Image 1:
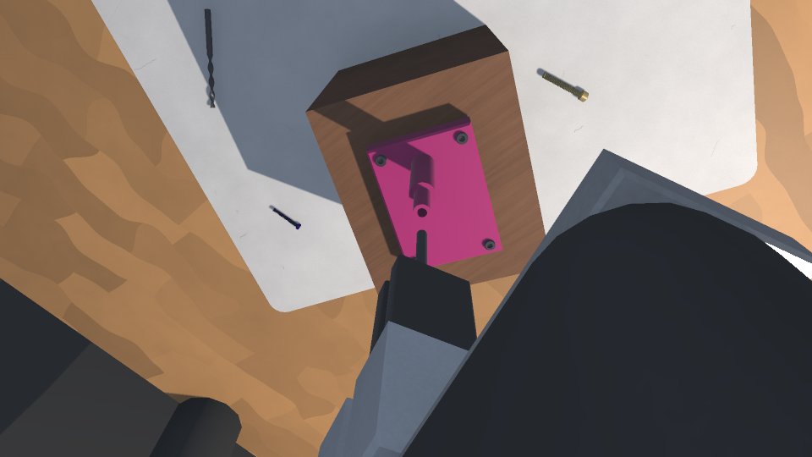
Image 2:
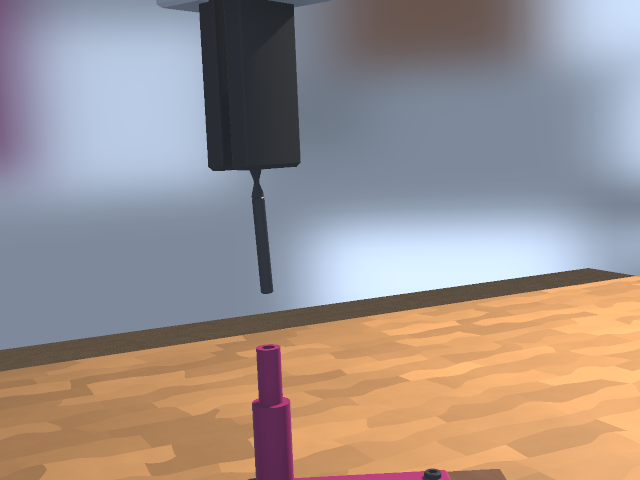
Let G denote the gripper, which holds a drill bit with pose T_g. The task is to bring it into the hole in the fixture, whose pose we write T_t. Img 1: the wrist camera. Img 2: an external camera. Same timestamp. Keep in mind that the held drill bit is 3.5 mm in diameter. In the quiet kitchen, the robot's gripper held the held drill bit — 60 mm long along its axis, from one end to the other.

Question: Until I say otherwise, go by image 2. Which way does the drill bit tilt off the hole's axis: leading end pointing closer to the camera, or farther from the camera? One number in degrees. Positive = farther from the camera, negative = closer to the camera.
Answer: -1
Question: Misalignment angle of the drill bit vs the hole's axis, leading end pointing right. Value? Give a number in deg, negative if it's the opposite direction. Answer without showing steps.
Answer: +3
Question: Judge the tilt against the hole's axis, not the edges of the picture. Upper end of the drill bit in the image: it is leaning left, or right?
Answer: left
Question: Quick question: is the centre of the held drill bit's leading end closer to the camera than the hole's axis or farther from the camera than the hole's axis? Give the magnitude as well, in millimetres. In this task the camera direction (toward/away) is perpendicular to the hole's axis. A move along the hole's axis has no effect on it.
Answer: 0.0 mm
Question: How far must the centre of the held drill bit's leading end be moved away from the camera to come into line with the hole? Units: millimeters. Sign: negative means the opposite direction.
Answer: 0.0
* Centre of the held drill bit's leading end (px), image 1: (421, 233)
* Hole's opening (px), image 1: (422, 212)
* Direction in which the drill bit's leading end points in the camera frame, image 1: [0.04, -0.43, 0.90]
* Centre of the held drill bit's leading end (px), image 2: (267, 293)
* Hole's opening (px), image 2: (268, 347)
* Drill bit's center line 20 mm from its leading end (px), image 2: (260, 221)
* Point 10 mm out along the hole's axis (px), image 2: (266, 312)
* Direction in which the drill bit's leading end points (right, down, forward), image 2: [0.09, 0.99, 0.11]
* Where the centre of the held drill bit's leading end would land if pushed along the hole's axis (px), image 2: (269, 347)
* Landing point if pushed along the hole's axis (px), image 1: (422, 213)
